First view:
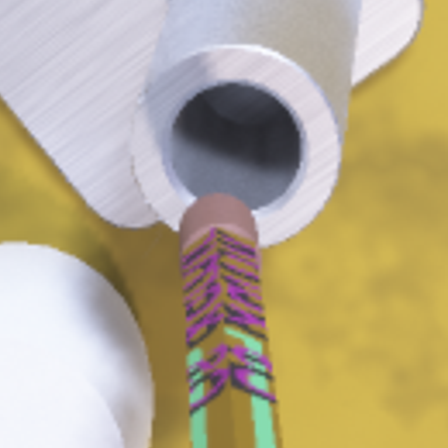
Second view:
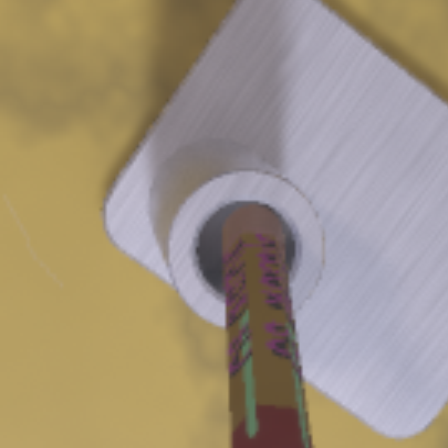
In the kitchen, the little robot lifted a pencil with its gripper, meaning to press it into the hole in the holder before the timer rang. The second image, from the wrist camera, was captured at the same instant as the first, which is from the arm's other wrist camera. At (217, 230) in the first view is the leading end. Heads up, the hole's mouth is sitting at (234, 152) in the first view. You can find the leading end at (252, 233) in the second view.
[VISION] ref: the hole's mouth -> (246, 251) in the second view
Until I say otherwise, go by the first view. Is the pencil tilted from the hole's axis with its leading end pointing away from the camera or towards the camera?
away
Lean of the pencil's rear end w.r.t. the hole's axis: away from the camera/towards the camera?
towards
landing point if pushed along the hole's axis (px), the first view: (227, 188)
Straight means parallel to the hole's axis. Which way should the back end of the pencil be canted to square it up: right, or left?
It should be canted left.
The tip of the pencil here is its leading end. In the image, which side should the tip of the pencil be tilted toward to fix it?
Right
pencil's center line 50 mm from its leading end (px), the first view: (230, 366)
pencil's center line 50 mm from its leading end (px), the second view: (262, 336)
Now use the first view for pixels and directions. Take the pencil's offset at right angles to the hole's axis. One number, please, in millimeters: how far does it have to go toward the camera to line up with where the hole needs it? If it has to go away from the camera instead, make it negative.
+5 mm
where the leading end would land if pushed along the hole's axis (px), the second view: (243, 222)
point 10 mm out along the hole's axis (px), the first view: (227, 182)
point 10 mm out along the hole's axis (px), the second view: (252, 260)
